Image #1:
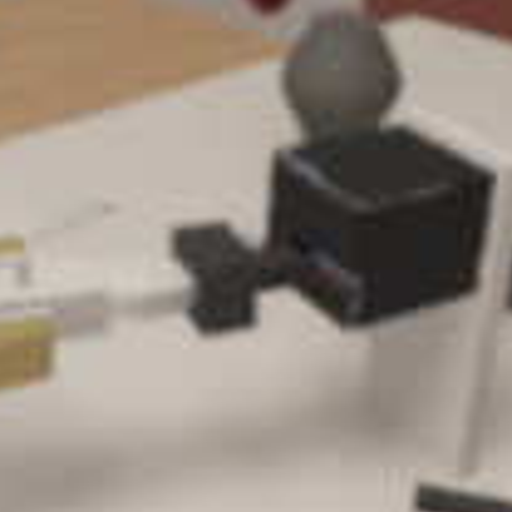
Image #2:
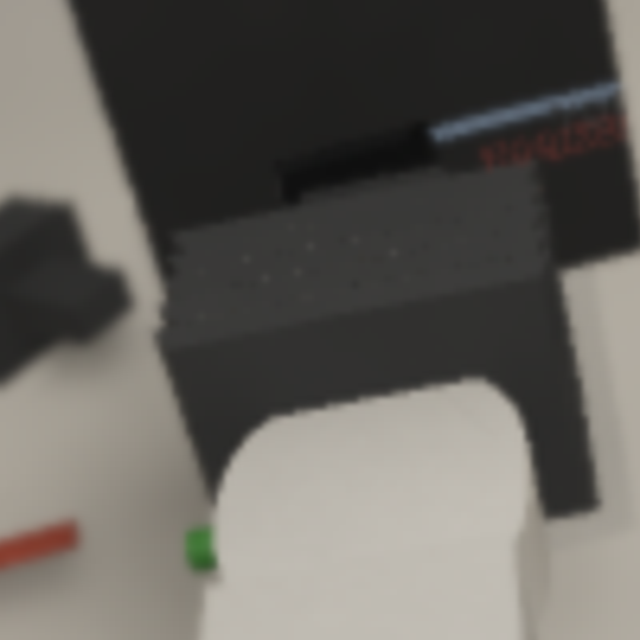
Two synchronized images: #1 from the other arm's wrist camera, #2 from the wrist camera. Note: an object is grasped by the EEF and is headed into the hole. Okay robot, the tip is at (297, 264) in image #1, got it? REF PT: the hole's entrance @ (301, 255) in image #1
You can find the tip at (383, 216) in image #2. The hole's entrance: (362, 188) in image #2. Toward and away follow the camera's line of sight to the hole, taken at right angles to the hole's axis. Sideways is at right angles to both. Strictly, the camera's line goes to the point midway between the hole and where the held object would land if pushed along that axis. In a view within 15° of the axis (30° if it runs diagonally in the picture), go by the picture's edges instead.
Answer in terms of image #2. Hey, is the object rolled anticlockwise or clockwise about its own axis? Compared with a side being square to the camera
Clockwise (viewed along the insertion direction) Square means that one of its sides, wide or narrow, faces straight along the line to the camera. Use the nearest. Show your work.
Across its tip, its midline runs from (316, 229) to (451, 203)
Square to the camera, that would run from (314, 216) to (452, 216)
So it's rolled about 13° anticlockwise
Answer: Anticlockwise
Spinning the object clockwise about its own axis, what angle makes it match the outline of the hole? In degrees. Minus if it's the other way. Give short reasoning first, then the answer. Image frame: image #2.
Across its tip, its midline runs from (316, 229) to (451, 203)
Matched to the hole, that would run from (316, 229) to (451, 203)
So it's rolled about 0°
Answer: 0
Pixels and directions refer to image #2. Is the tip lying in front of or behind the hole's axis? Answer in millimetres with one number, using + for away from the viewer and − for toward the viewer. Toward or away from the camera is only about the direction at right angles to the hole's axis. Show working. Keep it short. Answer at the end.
Image #2: tip at (383, 216), hole at (362, 188)
Image #1: tip at (297, 264), hole at (301, 255)
Let g be the gap along the axis, d the offset away from image #2's camera, and s the offset to the right in image #2
s ≈ 0.5 mm
In image #2 it looks 1.9 mm out along the axis: 0.43 g + 0.9 d = 1.9
In image #1 it looks 1.2 mm out along the axis: 0.85 g + 0.23 d - 0.48 s = 1.2
Solving: g = 1.3 mm, d = 1.5 mm
Answer: 1.5
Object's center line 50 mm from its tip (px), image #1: (44, 302)
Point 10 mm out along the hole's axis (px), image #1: (257, 266)
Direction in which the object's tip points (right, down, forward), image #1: [0.94, -0.12, 0.31]
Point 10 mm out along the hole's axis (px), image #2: (393, 261)
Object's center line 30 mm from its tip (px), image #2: (383, 516)
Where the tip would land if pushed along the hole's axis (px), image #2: (380, 207)
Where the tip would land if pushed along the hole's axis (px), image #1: (302, 263)
